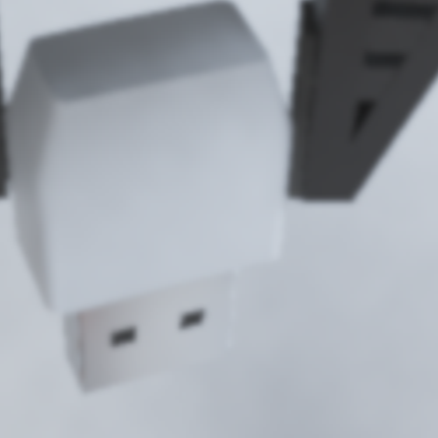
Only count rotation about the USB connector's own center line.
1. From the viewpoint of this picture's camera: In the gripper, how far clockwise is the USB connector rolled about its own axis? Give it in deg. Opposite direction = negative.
-19
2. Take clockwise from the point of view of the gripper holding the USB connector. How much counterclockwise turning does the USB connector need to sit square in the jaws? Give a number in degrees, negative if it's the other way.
-19
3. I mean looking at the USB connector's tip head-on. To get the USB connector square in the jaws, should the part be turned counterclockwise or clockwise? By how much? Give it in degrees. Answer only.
Counterclockwise, 19 degrees
